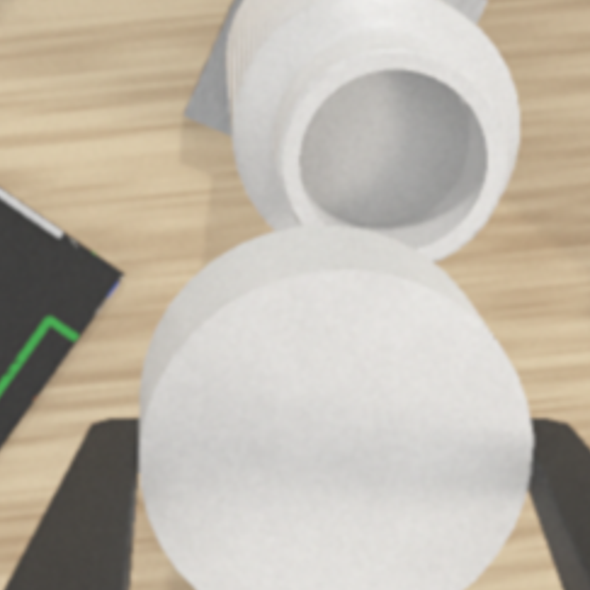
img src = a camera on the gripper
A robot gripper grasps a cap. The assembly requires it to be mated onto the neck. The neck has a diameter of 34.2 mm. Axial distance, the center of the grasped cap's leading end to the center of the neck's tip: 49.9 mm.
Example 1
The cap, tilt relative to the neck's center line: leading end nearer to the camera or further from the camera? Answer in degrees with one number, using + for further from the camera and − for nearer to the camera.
-1
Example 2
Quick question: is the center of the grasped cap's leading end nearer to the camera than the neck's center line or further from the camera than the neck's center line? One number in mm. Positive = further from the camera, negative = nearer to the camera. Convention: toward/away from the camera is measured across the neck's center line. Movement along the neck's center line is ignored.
+8
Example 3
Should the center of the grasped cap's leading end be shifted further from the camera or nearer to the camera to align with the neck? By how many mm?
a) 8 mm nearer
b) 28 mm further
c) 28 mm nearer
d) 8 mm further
a
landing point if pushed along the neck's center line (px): [289, 254]
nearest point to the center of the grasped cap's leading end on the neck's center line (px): [457, 274]
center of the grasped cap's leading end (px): [317, 396]
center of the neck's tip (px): [393, 162]
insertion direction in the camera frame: [0.00, -0.16, 0.99]
